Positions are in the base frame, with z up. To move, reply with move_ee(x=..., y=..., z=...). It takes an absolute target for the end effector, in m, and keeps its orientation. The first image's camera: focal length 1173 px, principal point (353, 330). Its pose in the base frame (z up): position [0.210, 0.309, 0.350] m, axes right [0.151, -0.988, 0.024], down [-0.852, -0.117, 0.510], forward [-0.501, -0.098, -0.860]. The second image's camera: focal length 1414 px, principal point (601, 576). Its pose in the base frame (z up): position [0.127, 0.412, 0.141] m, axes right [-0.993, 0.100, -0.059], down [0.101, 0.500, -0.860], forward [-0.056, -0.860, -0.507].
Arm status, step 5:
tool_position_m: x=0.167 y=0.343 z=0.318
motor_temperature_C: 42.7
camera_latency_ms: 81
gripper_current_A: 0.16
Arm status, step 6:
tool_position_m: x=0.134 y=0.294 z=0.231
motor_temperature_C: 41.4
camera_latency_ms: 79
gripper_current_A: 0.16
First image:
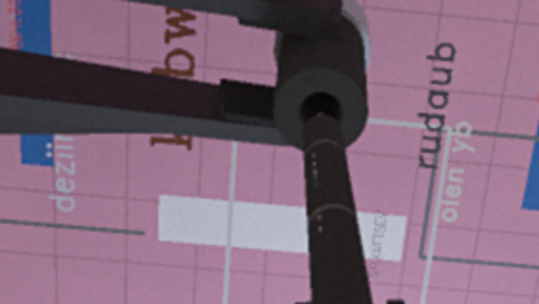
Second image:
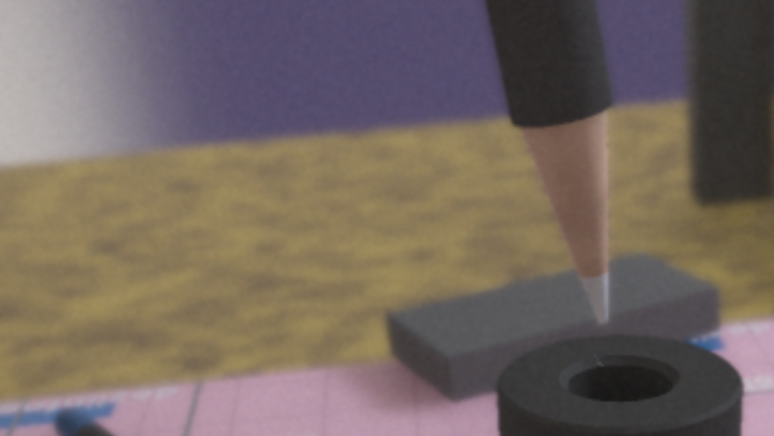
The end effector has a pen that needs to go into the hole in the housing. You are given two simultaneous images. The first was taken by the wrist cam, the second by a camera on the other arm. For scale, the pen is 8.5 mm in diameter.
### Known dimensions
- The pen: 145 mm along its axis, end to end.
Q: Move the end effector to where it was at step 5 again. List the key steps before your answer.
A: Now at x=0.134 y=0.294 z=0.231
Move by x=0.033 y=0.049 z=0.087
x: 0.134 + 0.033 = 0.167
y: 0.294 + 0.049 = 0.343
z: 0.231 + 0.087 = 0.318
=> move_ee(x=0.167, y=0.343, z=0.318)

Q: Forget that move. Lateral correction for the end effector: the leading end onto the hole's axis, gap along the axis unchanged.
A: move_ee(x=0.133, y=0.294, z=0.231)

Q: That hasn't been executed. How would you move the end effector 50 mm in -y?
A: move_ee(x=0.134, y=0.244, z=0.231)

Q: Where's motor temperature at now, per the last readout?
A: 41.4 C
